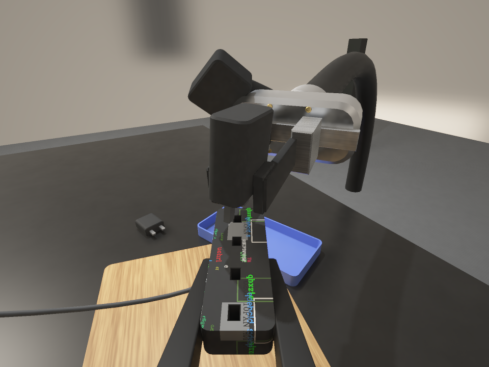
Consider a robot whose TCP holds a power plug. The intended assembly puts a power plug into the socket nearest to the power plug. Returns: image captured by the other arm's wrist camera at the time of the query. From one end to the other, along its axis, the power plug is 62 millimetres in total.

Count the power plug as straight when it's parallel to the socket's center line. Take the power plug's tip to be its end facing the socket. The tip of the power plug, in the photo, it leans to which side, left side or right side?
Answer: left
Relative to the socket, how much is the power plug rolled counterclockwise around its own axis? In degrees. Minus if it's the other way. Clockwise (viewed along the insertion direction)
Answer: -24
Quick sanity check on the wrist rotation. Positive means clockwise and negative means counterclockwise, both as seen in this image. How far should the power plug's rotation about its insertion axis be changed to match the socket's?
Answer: -24°
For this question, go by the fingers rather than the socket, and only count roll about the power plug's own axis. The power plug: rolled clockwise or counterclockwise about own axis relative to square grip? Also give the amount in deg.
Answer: 0°
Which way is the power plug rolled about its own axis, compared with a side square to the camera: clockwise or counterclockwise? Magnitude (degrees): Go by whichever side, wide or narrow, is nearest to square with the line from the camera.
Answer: clockwise, 23°
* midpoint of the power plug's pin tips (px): (236, 211)
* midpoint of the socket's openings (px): (237, 229)
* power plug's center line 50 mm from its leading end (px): (242, 134)
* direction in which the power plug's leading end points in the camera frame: [-0.08, 0.88, 0.47]
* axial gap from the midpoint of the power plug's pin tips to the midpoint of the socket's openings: 0.0142 m
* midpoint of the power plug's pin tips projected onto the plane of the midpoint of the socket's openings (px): (237, 229)
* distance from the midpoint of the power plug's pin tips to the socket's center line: 0.0002 m
